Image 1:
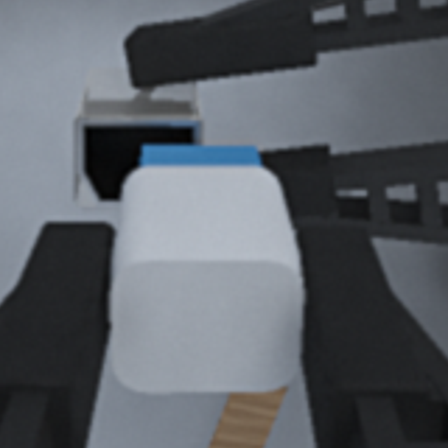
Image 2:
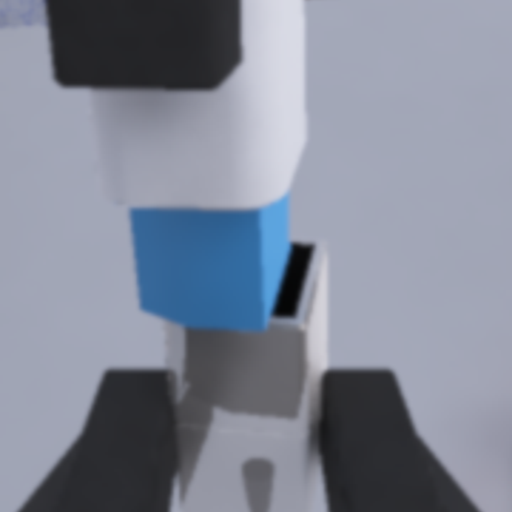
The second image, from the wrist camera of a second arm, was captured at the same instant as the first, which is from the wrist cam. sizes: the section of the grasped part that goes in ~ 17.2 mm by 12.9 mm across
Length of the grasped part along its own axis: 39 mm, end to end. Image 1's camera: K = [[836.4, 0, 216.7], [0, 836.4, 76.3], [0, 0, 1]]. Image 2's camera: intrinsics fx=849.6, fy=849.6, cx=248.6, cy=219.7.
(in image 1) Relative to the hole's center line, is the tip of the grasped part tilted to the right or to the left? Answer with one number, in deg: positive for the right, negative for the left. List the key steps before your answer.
Tip at (199, 183)
30 mm back along its center line: (204, 285)
If it were straight, that would be at (211, 282)
The difference has a component of 6.8 px to the left
At about 8.3 px/mm, that's 6.8 / 8.3 = 0.8 mm
Its tail end leans asin(0.8 / 30) = 2° that way, so its tip points to the right
Answer: 2
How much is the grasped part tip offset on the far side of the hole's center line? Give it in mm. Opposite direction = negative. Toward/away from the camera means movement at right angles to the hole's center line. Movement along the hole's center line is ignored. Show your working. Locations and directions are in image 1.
Image 1: tip at (199, 183), hole at (138, 163)
Image 2: tip at (216, 286), hole at (250, 274)
Let g be the gap along the axis, d the offset away from image 1's camera, and s the offset to the right in image 1
s ≈ 9.4 mm
In image 1 it looks 2.5 mm out along the axis: 0.37 g + 0.92 d - 0.09 s = 2.5
In image 2 it looks -1.0 mm out along the axis: 0.87 g + 0.08 d - 0.49 s = -1.0
Solving: g = 4.0 mm, d = 2.0 mm
Answer: 2.0
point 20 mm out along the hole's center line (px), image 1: (135, 219)
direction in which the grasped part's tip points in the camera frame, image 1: [-0.04, -0.29, 0.96]
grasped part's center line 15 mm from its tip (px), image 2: (207, 148)
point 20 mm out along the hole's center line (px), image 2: (244, 108)
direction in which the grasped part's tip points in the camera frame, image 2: [0.04, 0.91, 0.41]
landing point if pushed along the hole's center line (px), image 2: (218, 318)
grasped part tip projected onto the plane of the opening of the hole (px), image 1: (198, 173)
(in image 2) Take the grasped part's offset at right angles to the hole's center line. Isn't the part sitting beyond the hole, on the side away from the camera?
No
